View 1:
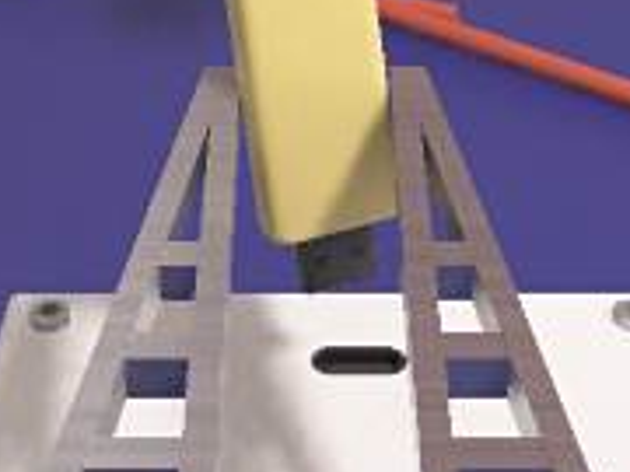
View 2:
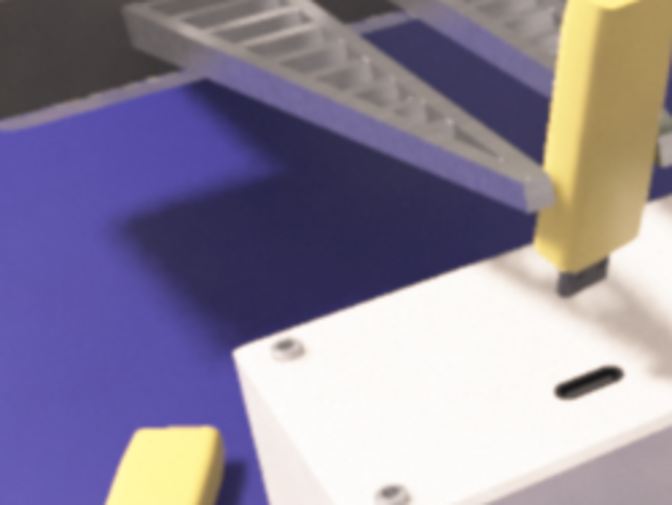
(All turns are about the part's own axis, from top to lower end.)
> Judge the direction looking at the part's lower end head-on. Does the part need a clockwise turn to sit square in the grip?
no

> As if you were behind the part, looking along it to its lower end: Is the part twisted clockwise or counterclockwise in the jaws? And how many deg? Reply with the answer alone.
15° counterclockwise

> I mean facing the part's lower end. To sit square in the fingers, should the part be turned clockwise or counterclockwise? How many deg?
15° counterclockwise

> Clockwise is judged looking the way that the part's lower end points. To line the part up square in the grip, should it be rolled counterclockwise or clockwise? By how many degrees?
15° clockwise

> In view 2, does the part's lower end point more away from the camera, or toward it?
away

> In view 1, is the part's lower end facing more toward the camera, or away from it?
away
